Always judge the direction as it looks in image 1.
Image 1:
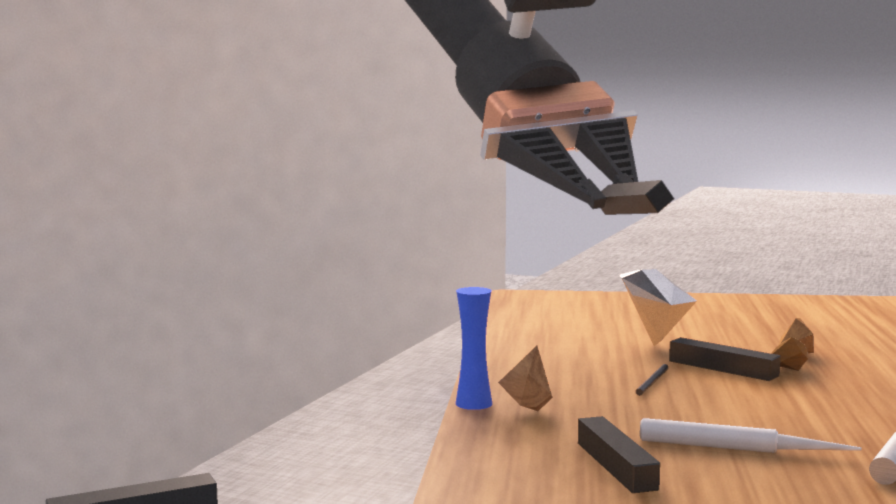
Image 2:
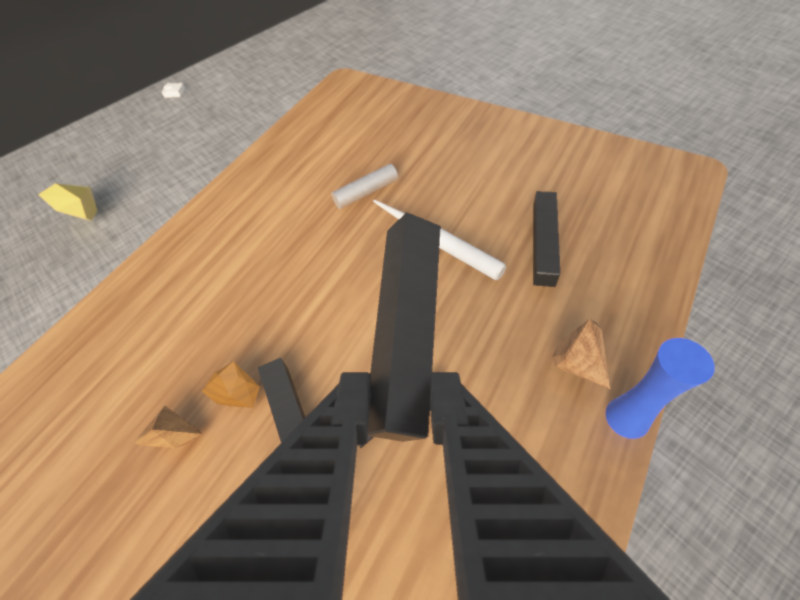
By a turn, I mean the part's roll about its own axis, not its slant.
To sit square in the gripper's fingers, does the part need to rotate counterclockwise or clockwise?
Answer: Clockwise
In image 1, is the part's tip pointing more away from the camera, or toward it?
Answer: Toward
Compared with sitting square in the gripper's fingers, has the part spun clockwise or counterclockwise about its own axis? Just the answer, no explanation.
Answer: Counterclockwise
